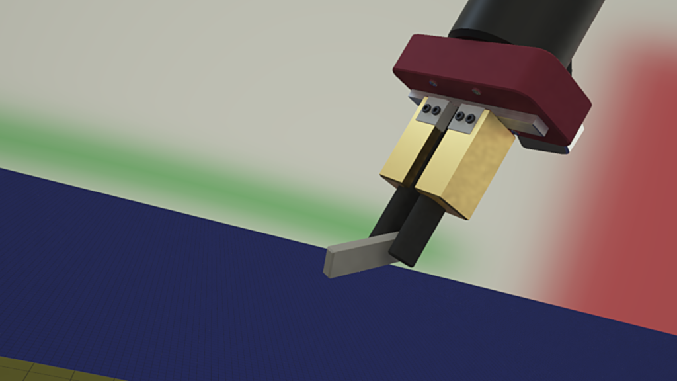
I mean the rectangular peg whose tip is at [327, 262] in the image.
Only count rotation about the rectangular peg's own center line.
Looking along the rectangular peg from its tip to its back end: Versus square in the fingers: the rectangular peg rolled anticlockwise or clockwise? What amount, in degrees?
11° clockwise
